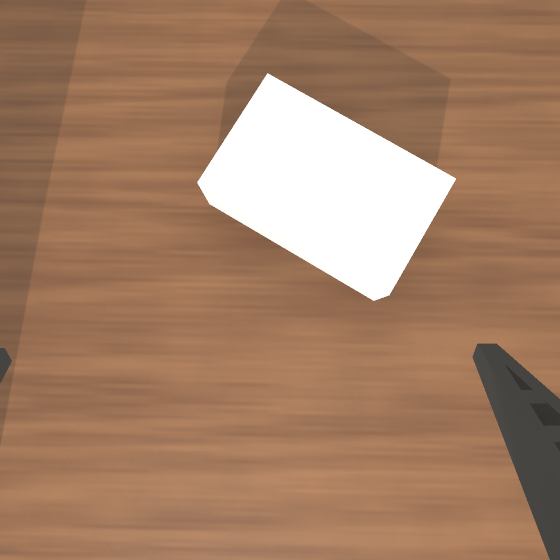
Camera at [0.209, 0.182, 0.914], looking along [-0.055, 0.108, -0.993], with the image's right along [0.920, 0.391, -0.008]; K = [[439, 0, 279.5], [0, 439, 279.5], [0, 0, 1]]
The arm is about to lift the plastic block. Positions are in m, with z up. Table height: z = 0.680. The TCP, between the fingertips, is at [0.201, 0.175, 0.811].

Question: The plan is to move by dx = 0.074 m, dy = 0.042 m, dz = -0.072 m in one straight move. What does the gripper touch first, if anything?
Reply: Nothing
